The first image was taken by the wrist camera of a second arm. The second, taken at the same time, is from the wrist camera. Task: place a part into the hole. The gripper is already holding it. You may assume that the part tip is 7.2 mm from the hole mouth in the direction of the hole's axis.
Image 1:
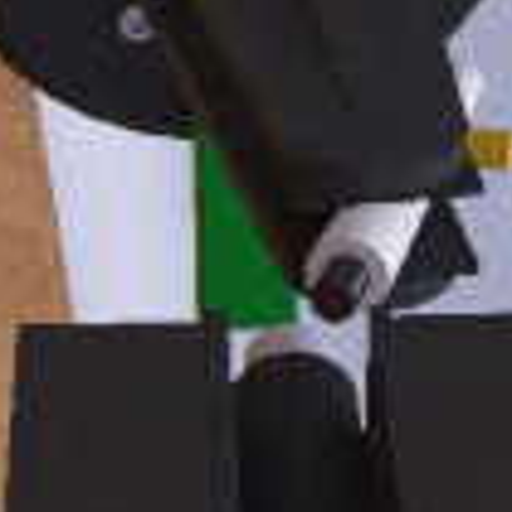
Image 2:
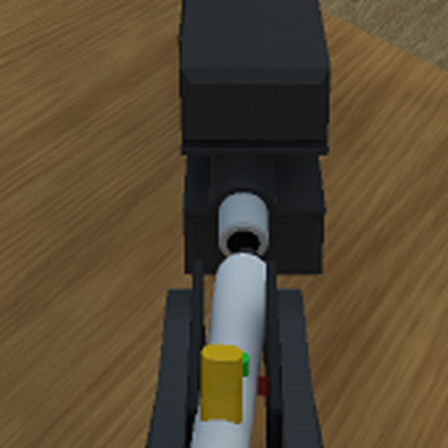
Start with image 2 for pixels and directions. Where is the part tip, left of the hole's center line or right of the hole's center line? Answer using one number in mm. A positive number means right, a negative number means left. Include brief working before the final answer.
Tip at (247, 262), hole at (243, 243)
Gap along the axis ≈ 7.2 mm
Pushed straight in, it lands at (246, 222)
Its miss has a component of 3.2 px right
Scale that way ≈ 6.86 px/mm
Offset = 3.2 / 6.86 = 0.5 mm
So: 0.5
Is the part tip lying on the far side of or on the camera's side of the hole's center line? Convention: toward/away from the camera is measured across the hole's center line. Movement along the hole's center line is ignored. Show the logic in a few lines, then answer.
Image 2: tip at (247, 262), hole at (243, 243)
Image 1: tip at (331, 303), hole at (288, 357)
Let g be the gap along the axis, d the offset away from image 2's camera, and s the offset to the right in image 2
s ≈ 0.5 mm
In image 2 it looks 2.3 mm out along the axis: 0.71 g + 0.7 d = 2.3
In image 1 it looks 4.0 mm across the axis (right is positive): -1.0 d + 0.1 s = 4.0
Solving: g = 7.1 mm, d = -4.0 mm
So: camera's side
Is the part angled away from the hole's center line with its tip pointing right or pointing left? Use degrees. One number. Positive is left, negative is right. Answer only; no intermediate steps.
-5
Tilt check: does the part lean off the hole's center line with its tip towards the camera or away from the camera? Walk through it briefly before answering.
If it were straight, the part would be seen about 46° from end-on
It's seen about 27° from end-on
Its tail end leans 46 - 27 = 19° towards the camera, so its tip points away from the camera
So: away
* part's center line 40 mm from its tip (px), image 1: (440, 115)
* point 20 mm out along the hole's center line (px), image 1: (276, 227)
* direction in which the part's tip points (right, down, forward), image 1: [-0.32, 0.51, -0.80]
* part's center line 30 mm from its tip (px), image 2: (224, 412)
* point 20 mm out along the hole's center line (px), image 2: (245, 372)
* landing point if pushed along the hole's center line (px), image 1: (337, 352)
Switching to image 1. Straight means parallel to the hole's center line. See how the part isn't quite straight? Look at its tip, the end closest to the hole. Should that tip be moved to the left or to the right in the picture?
Right
